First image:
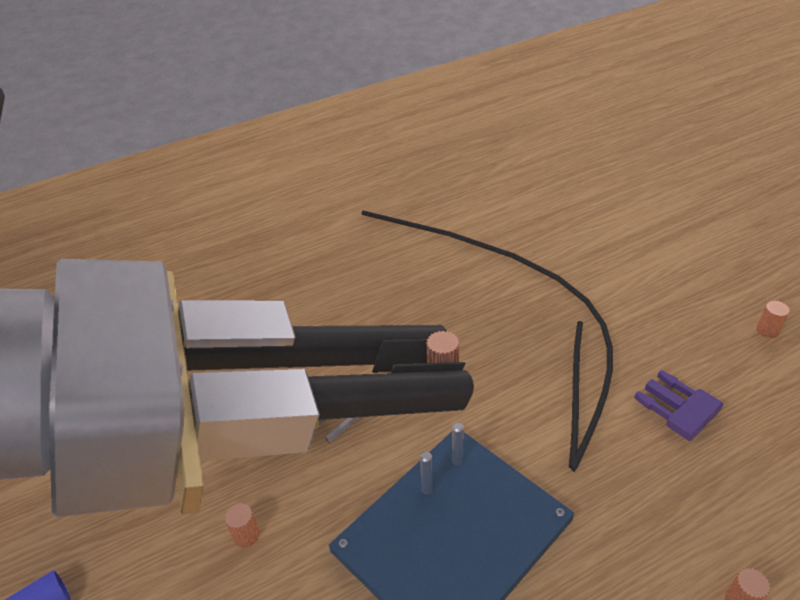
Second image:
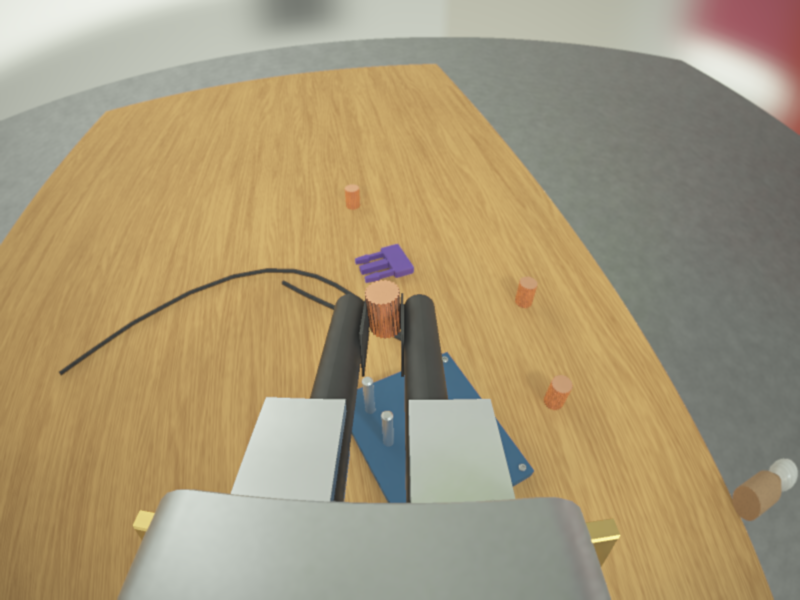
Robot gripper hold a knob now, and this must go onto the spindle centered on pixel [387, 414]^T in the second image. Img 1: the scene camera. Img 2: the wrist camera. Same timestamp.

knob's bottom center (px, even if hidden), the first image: (443, 375)
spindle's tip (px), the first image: (425, 455)
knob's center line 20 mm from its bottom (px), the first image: (443, 344)
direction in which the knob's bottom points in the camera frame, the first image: [0.06, 0.76, 0.65]
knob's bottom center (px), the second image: (386, 326)
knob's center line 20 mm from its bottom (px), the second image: (382, 294)
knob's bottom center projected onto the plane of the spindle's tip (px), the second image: (388, 399)
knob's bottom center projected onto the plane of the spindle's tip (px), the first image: (444, 450)

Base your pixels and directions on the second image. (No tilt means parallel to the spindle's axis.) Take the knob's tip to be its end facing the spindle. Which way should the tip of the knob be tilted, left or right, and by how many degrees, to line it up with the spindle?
Left, 3 degrees

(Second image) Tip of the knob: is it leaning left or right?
Right.

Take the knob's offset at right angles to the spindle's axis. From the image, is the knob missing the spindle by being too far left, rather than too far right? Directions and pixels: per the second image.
No

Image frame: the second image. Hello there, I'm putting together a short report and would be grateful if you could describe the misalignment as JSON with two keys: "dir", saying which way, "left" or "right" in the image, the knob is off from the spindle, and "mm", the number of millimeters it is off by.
{"dir": "right", "mm": 1.2}

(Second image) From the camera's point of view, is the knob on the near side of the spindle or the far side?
The far side.

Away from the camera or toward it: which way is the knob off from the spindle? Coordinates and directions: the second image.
away
